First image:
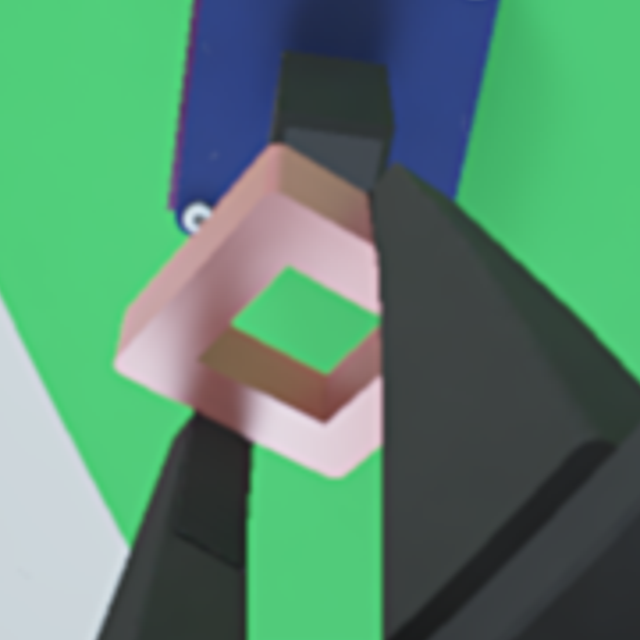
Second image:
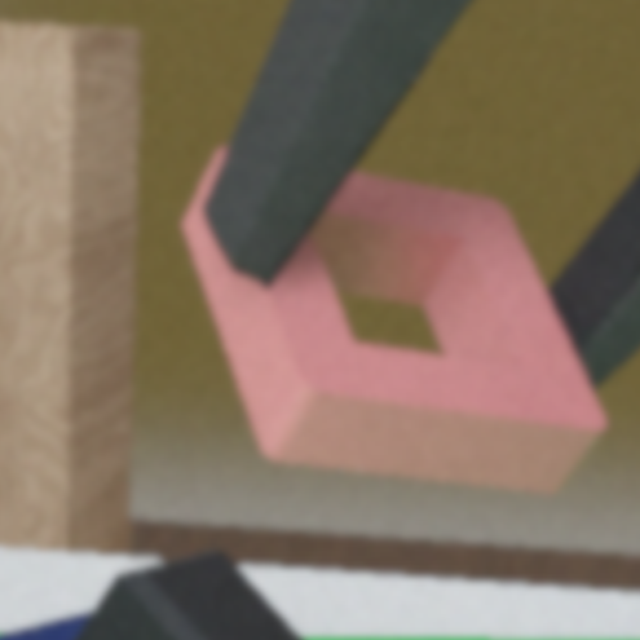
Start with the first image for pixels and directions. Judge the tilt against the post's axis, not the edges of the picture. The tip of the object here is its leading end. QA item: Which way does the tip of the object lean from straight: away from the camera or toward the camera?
The tip leans 9.3° toward the camera.

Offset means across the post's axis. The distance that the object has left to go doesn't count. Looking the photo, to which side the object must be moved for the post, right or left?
Right

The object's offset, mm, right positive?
-2.6 mm

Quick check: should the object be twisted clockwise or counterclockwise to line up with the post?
counterclockwise

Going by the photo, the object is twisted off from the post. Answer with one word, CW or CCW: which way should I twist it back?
CCW

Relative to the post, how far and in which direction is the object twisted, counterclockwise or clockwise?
It's twisted 27.2° clockwise.
